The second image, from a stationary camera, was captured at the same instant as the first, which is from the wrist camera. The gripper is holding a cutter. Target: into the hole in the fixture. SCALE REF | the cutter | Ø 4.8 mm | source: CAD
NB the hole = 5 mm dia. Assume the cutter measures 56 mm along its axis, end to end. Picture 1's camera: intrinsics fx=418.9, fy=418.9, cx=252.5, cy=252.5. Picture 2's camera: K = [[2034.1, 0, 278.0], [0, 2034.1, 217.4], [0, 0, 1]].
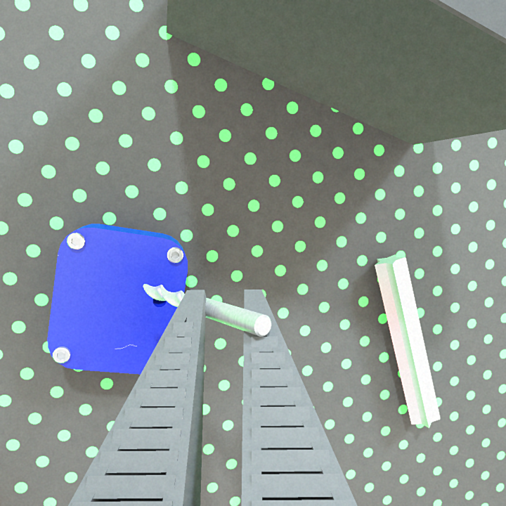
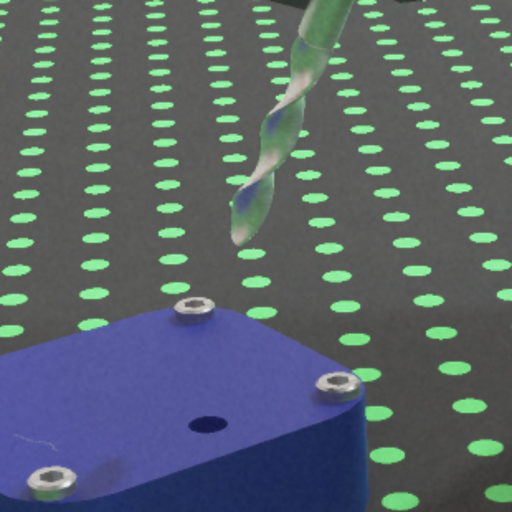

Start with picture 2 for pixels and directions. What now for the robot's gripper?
Tilt the cutter's back end 20° left and 20° away from the camera, pivoting on its leading end. Shift the cutter 5 mm left and 9 mm towards the camera. Then guide it straight in.
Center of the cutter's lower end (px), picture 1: (148, 288)
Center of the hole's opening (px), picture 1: (159, 300)
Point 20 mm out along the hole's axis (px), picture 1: (159, 316)
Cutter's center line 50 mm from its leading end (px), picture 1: (247, 320)
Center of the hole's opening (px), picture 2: (207, 424)
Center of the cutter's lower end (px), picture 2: (238, 234)
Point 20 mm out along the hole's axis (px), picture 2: (198, 275)
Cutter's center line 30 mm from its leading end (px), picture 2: (314, 43)
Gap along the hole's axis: 22 mm
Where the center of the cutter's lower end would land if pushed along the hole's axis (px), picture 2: (247, 392)
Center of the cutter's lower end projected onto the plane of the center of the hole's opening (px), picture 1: (150, 275)
